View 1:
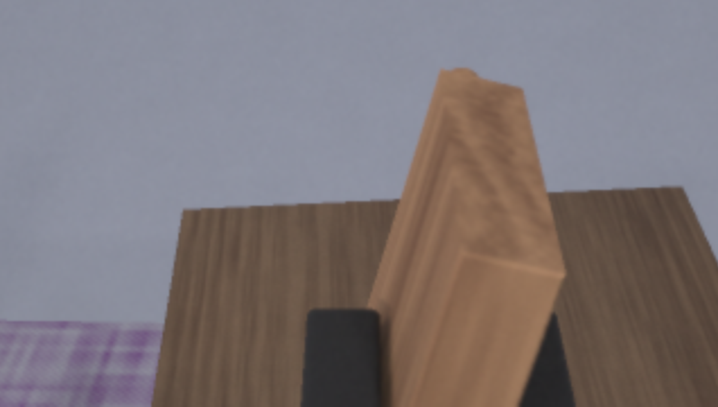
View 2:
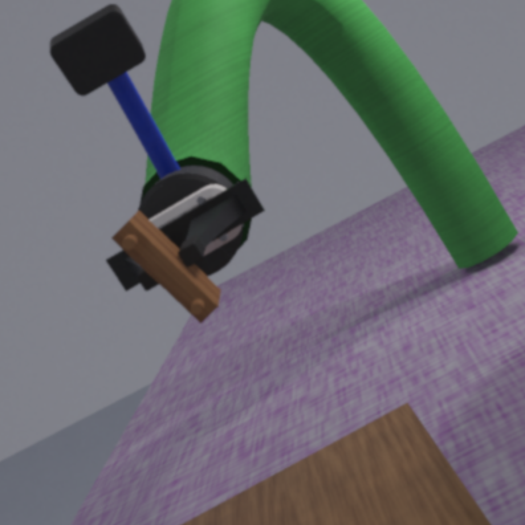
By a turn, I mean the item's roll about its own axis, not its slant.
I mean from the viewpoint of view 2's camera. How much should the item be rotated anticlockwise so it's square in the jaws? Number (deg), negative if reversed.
-14

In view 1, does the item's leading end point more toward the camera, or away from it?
Away

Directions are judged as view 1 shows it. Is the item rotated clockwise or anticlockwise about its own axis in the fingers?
Clockwise

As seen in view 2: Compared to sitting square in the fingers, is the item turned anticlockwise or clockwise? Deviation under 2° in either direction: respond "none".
Anticlockwise

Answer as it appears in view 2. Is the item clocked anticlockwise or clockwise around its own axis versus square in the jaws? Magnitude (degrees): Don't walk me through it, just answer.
Anticlockwise, 14°
